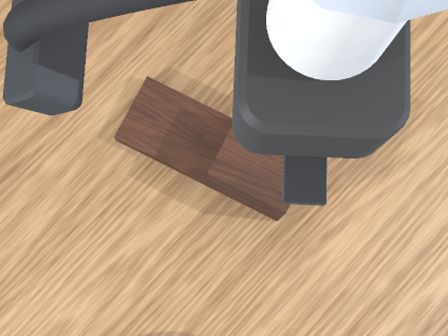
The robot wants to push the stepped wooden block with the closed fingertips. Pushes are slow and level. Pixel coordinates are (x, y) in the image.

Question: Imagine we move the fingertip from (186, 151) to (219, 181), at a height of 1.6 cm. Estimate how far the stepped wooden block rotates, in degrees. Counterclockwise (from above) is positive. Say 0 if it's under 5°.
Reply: 23
